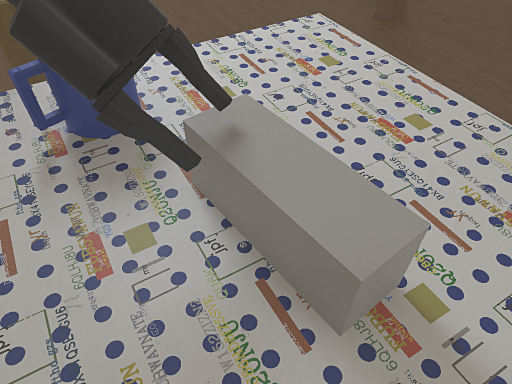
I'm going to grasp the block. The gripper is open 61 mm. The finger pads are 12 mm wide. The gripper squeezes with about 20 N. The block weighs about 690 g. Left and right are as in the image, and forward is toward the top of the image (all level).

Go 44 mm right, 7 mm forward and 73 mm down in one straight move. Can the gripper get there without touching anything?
No
